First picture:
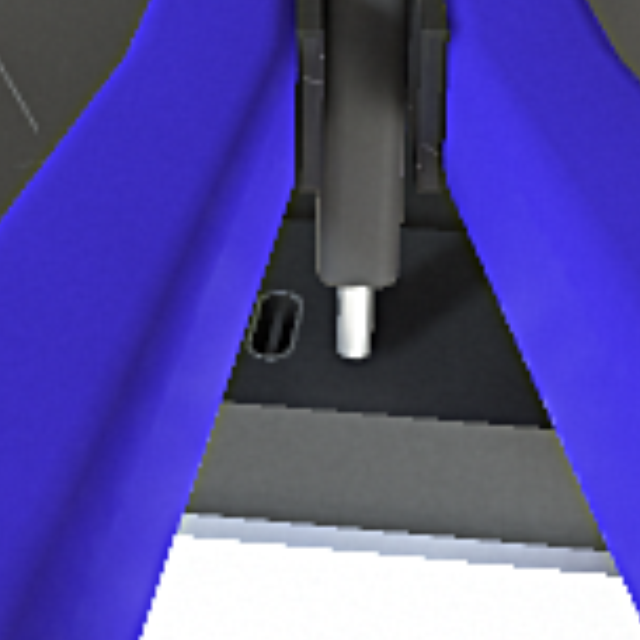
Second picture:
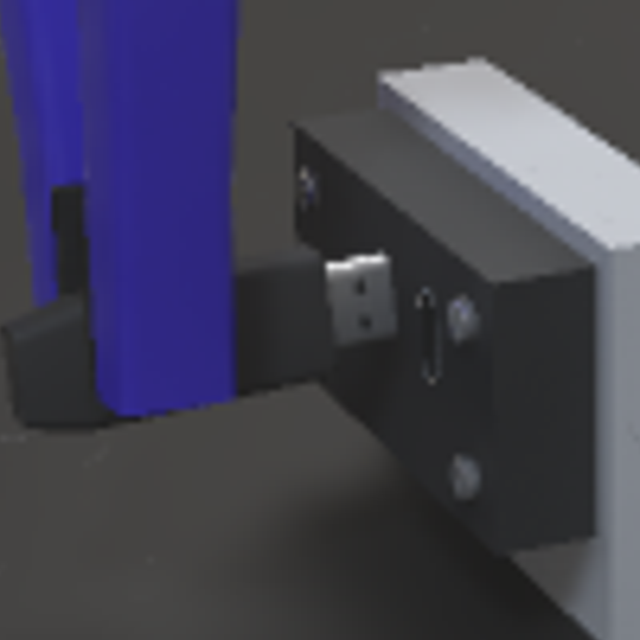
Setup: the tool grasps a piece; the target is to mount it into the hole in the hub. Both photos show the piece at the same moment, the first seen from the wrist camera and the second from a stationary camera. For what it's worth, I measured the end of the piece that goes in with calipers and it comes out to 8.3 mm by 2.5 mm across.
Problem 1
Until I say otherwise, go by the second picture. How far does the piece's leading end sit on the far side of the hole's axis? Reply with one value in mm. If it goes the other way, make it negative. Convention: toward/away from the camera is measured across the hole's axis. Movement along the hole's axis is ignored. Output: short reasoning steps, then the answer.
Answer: The second picture: tip at (390, 294), hole at (429, 336)
The first picture: tip at (353, 332), hole at (275, 324)
Let g be the gap along the axis, d the offset away from the second picture's camera, and s the offset downward in the second picture
s ≈ -4.5 mm
In the second picture it looks 2.9 mm out along the axis: 0.93 g + 0.36 d = 2.9
In the first picture it looks 5.9 mm across the axis (right is positive): 0.96 d - 0.27 s = 5.9
Solving: g = 1.2 mm, d = 4.9 mm
Answer: 4.9

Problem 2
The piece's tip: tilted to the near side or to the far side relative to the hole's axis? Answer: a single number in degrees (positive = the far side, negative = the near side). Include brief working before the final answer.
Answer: Tip at (390, 294)
30 mm back along its center line: (92, 360)
If it were straight, that would be at (92, 344)
The difference has a component of 2.5 px to the far side
At about 2.96 px/mm, that's 2.5 / 2.96 = 0.8 mm
Its tail end leans asin(0.8 / 30) = 2° that way, so its tip points to the near side
Answer: -2

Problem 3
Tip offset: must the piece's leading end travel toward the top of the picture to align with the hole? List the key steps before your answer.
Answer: Tip at (390, 294), hole at (429, 336)
Gap along the axis ≈ 1.3 mm
Pushed straight in, it lands at (403, 292)
Its miss has a component of 47.5 px toward the top of the picture
Scale that way ≈ 10.63 px/mm
Offset = 47.5 / 10.63 = 4.5 mm
Answer: No

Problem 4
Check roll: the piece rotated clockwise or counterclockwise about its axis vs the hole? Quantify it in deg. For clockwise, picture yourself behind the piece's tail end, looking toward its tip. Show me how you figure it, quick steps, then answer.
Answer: Across its tip, its midline runs from (385, 253) to (395, 335)
Matched to the hole, that would run from (387, 255) to (393, 334)
So it's rolled about 7° counterclockwise
Answer: Counterclockwise, 7 degrees
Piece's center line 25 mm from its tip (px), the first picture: (364, 24)
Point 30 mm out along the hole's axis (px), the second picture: (127, 387)
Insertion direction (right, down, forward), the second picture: [0.95, -0.13, 0.28]
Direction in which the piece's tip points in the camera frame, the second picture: [0.95, -0.18, 0.26]
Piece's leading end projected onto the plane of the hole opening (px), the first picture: (352, 346)
